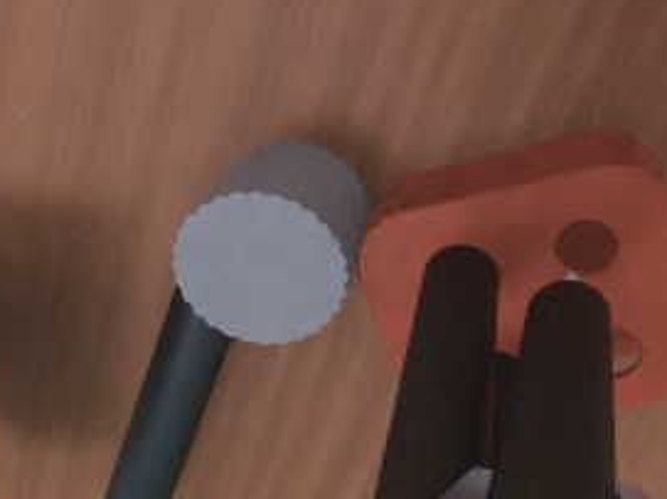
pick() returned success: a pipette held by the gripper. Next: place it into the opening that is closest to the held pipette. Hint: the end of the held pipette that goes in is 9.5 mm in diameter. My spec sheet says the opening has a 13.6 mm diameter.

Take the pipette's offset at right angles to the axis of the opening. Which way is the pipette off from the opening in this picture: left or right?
left

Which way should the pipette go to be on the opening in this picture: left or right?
right

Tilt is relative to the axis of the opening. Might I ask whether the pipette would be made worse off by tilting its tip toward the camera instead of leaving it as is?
No

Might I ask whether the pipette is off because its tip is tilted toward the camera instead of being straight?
No

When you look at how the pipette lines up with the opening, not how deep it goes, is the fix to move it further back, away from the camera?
No

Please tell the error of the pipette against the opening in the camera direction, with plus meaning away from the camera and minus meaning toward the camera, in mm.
+5.9 mm

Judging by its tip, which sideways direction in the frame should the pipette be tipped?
Left
